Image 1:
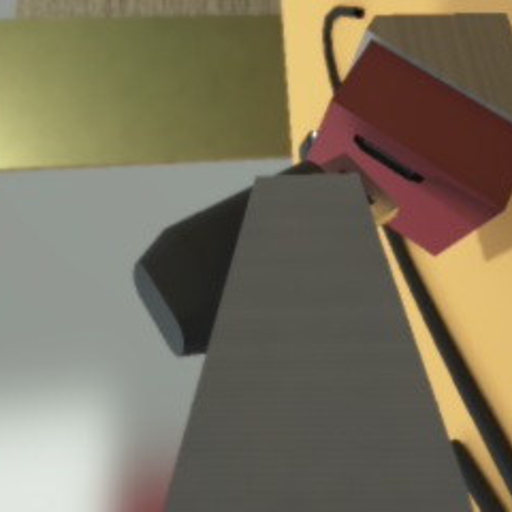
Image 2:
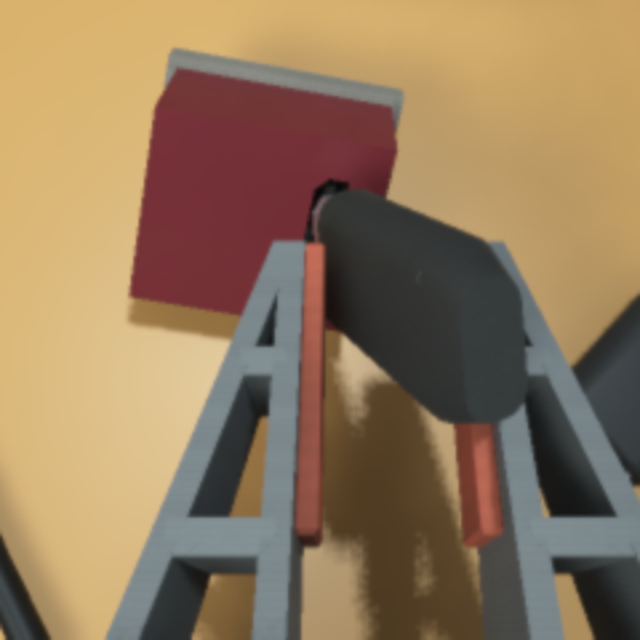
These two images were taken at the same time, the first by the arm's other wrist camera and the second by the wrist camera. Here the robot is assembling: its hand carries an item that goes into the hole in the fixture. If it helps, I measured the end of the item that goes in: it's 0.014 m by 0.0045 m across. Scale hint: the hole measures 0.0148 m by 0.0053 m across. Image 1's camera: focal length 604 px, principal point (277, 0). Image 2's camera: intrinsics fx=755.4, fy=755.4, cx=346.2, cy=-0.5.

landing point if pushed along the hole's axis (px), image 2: (329, 218)
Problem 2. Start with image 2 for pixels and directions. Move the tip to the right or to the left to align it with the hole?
left
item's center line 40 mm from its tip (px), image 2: (472, 335)
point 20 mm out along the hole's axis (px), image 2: (320, 304)
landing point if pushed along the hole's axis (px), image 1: (385, 157)
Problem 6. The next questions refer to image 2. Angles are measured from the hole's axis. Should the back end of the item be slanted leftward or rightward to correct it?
It should be slanted leftward.
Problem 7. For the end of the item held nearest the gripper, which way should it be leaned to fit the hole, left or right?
left
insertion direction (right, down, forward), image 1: [0.55, -0.66, 0.51]
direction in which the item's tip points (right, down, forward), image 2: [-0.39, 0.06, 0.92]
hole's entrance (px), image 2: (324, 220)
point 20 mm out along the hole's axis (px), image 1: (333, 252)
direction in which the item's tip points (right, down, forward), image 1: [0.76, -0.20, 0.62]
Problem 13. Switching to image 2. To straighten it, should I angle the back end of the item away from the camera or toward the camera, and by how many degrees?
Away from the camera, 21 degrees
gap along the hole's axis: 6.6 mm
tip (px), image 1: (368, 185)
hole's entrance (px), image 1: (386, 160)
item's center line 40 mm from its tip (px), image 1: (180, 294)
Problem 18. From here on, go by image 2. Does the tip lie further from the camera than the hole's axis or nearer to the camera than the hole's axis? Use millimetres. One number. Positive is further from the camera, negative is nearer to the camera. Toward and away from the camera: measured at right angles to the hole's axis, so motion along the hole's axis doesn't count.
-0.4
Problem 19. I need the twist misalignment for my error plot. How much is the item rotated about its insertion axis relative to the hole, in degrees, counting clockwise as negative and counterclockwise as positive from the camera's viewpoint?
11°
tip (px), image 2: (328, 242)
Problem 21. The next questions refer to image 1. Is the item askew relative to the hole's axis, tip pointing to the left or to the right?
right
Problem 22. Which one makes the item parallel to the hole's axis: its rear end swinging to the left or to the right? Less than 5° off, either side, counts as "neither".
right
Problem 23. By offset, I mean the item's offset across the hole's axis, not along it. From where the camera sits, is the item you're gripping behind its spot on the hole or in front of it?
In front
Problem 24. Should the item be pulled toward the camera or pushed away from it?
pushed
